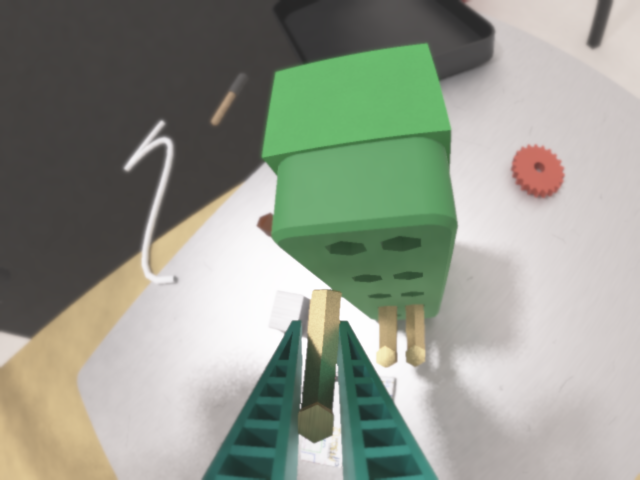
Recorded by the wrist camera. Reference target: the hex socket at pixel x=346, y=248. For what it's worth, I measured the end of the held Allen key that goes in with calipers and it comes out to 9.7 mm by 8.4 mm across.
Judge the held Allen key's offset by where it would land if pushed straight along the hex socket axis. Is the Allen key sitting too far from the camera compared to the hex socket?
Yes
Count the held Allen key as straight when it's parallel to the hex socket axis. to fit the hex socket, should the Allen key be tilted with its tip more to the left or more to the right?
left
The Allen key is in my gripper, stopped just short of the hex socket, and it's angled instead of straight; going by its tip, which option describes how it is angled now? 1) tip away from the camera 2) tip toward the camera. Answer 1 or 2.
1
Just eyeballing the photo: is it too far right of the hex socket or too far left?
It's too far left.
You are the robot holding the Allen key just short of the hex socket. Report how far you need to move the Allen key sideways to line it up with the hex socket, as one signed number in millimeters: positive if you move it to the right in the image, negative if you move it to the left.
+4.8 mm
